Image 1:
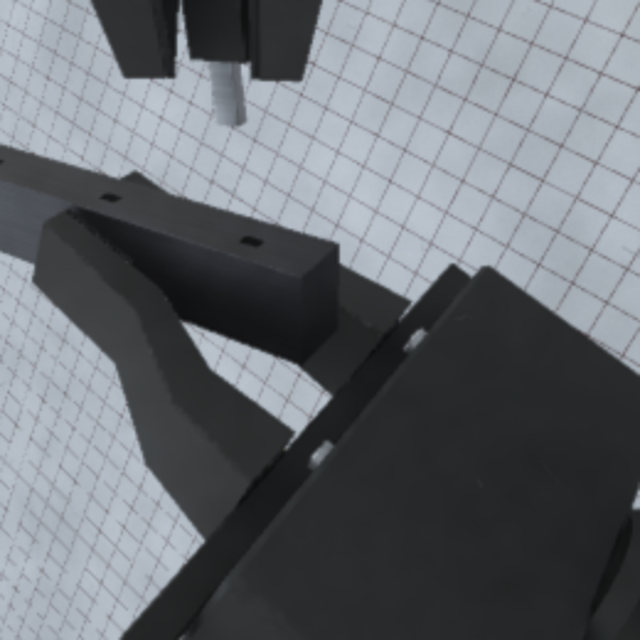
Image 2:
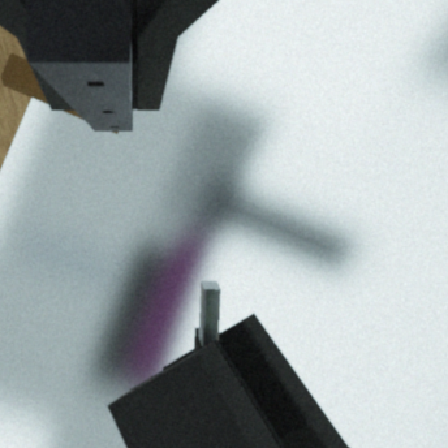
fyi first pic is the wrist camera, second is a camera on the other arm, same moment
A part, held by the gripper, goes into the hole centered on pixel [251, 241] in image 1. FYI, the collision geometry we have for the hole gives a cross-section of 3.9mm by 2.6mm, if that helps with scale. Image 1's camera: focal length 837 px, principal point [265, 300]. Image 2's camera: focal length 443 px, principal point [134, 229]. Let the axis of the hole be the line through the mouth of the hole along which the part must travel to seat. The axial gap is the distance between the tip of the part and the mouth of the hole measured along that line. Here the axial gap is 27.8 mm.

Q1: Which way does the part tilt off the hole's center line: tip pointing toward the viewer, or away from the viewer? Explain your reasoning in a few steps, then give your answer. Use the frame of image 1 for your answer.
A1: Tip at [231, 123]
10 mm back along its center line: [221, 43]
If it were straight, that would be at [227, 44]
The difference has a component of 1.5 px away from the viewer
At about 2.53 px/mm, that's 1.5 / 2.53 = 0.6 mm
Its tail end leans asin(0.6 / 10) = 3° that way, so its tip points toward the viewer
Answer: Toward
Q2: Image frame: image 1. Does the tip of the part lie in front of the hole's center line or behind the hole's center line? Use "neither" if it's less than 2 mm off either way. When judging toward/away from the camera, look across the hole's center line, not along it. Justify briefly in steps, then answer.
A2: Image 1: tip at [231, 123], hole at [251, 241]
Image 2: tip at [210, 284], hole at [95, 83]
Let g be the gap along the axis, d the offset away from image 1's camera, and s the offset to the right in image 1
s ≈ -2.1 mm
In image 1 it looks 15.0 mm out along the axis: 0.87 g + 0.5 d = 15.0
In image 2 it looks 15.1 mm across the axis (right is positive): -0.76 d - 0.65 s = 15.1
Solving: g = 27.6 mm, d = -18.1 mm
Answer: In front
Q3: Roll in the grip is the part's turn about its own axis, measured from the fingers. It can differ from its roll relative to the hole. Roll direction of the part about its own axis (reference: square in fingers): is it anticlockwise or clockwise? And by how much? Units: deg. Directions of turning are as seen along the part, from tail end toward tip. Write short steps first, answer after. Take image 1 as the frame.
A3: Across its tip, its midline runs from [219, 121] to [243, 124]
Square in the fingers, that would run from [217, 124] to [246, 121]
So it's rolled about 32° clockwise
Answer: Clockwise, 32°
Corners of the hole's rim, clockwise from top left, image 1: [237, 241], [246, 235], [266, 241], [257, 248]
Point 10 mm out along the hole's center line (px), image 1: [249, 186]
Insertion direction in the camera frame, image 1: [0.02, 0.83, 0.56]
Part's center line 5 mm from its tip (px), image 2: [209, 319]
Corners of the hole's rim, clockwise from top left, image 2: [85, 81], [103, 81], [105, 86], [88, 86]
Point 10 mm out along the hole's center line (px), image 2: [96, 153]
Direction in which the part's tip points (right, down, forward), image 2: [0.00, -0.98, -0.22]
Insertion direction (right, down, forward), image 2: [0.00, -0.99, -0.13]
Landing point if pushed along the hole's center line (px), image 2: [215, 70]
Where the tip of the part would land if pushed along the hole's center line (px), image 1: [240, 304]
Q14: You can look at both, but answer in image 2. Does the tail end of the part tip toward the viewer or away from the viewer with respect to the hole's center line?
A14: Away
